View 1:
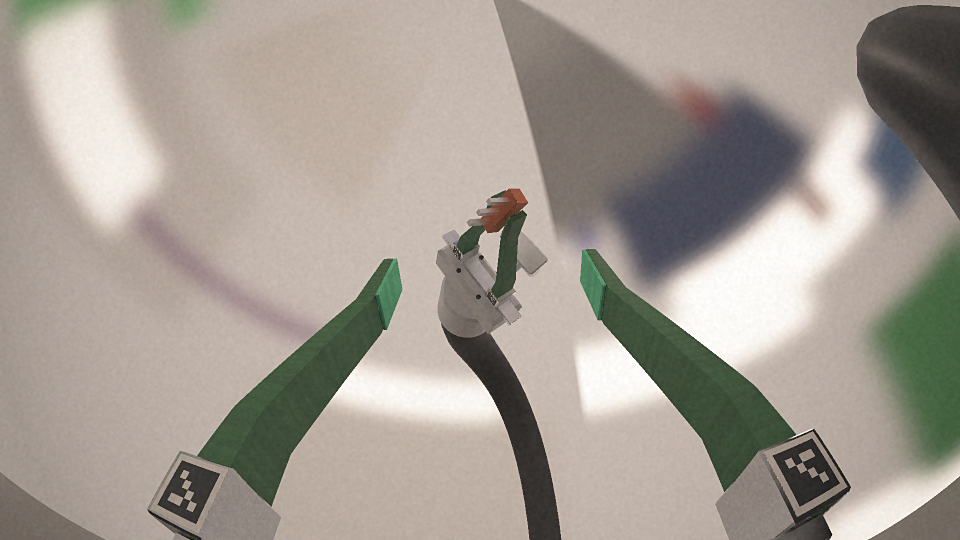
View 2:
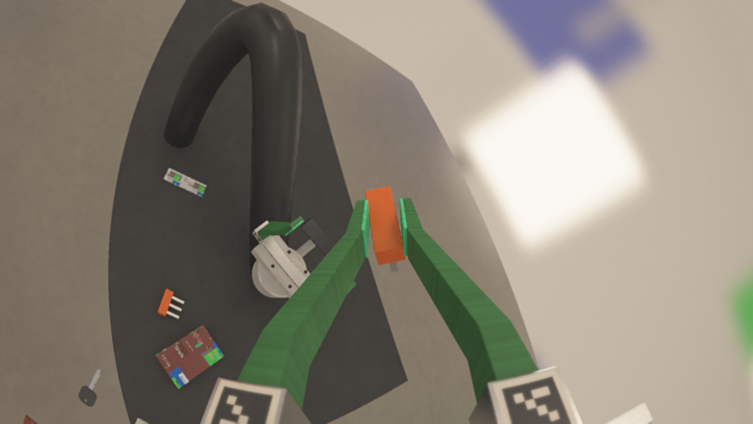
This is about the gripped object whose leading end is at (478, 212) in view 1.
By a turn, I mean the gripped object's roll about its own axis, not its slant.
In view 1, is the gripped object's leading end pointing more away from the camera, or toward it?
toward
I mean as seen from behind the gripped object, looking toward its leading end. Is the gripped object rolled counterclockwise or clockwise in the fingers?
counterclockwise
